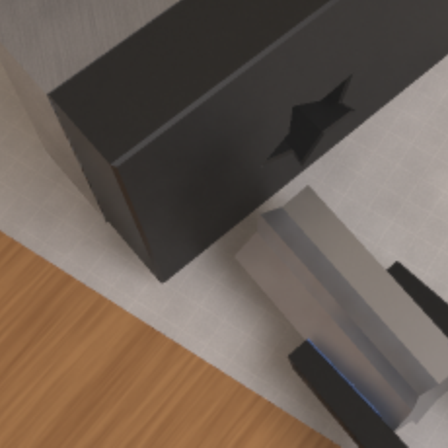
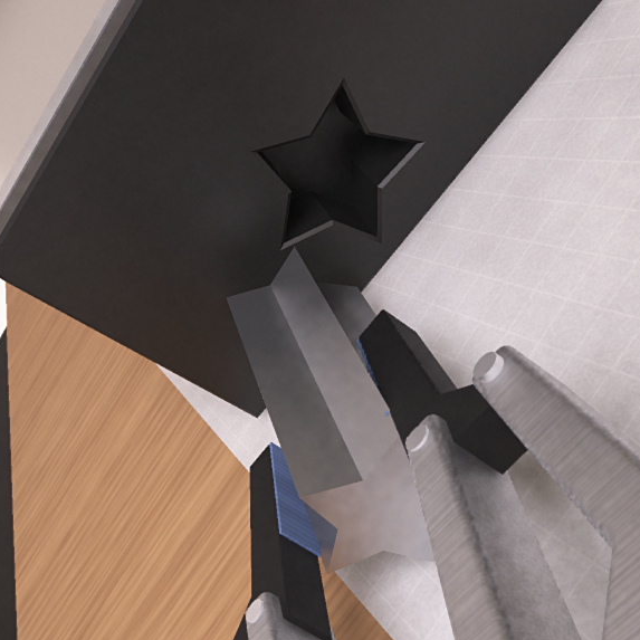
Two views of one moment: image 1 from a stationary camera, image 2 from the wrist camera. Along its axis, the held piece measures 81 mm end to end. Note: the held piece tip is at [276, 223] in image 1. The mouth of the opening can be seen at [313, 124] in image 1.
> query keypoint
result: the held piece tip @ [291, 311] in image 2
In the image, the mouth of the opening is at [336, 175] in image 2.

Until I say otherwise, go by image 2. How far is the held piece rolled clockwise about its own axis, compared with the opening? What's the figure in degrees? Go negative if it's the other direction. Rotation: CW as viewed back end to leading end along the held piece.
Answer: 0
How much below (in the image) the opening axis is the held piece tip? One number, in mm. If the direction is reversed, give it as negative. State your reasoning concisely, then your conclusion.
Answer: Leading end at [291, 311], opening at [336, 175]
Gap along the axis ≈ 18.2 mm
Pushed straight in, it lands at [277, 283]
Its miss has a component of 106.3 px toward the bottom of the picture
Scale that way ≈ 3.5 px/mm
Offset = 106.3 / 3.5 = 30.4 mm
Final answer: +30.4
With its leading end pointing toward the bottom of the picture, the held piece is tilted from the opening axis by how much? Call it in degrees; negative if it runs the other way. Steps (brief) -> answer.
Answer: Leading end at [291, 311]
50 mm back along its center line: [343, 418]
If it were straight, that would be at [340, 411]
The difference has a component of 6.8 px toward the bottom of the picture
At about 3.9 px/mm, that's 6.8 / 3.9 = 1.7 mm
Its back end leans asin(1.7 / 50) = 2° that way, so its leading end points toward the top of the picture
Final answer: -2
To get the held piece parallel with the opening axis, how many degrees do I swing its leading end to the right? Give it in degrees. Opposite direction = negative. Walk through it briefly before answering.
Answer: Leading end at [291, 311]
50 mm back along its center line: [343, 418]
If it were straight, that would be at [340, 411]
The difference has a component of 4.5 px to the right
At about 4.51 px/mm, that's 4.5 / 4.51 = 1.0 mm
Its back end leans asin(1.0 / 50) = 1° that way, so its leading end points to the left
Final answer: +1
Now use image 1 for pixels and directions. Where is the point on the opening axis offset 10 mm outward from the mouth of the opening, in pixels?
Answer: [331, 142]
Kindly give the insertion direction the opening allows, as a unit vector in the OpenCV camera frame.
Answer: [-0.68, -0.61, 0.41]
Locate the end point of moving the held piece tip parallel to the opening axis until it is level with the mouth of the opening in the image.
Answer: [243, 188]
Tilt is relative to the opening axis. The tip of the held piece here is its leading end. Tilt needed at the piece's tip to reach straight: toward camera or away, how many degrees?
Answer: Away, 2°
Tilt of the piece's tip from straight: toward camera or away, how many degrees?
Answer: Toward, 2°
